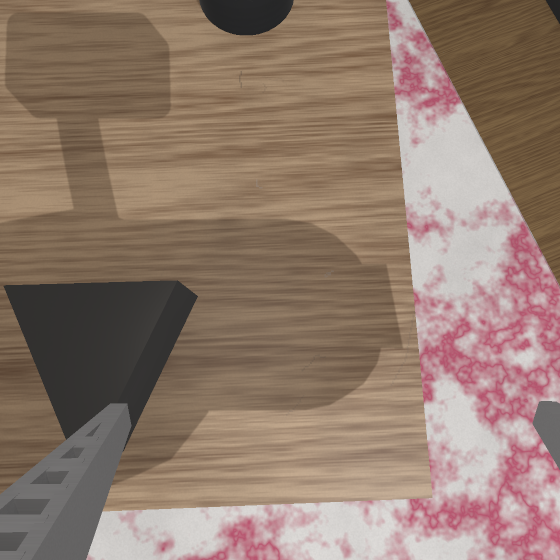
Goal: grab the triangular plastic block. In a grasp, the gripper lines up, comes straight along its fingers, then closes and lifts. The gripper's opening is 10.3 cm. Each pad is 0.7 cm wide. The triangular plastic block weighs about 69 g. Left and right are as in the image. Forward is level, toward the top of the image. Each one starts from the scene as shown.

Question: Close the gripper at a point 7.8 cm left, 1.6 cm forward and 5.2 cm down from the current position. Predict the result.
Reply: It's held firmly, and lifts cleanly.

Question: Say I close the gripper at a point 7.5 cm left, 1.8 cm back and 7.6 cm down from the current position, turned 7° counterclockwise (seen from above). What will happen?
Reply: A finger hits the table on the way in.

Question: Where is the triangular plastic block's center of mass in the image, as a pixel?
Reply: (109, 345)

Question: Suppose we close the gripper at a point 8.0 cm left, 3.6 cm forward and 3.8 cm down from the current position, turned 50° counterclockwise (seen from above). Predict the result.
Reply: It slips out of the fingers as they lift.

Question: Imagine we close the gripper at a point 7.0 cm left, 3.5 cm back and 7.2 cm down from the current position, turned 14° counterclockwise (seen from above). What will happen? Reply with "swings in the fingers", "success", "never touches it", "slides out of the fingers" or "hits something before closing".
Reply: never touches it

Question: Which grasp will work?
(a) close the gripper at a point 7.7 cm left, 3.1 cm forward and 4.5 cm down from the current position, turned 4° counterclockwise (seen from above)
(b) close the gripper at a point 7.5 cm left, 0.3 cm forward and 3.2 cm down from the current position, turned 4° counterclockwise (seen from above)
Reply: (a)
